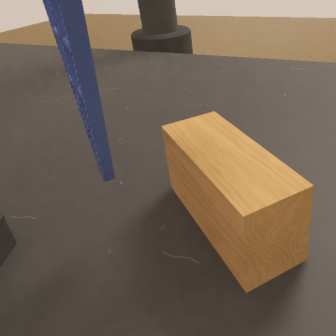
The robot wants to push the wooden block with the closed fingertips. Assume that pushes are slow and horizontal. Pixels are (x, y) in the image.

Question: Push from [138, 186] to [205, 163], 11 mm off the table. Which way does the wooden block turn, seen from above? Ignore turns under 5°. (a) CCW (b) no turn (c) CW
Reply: c
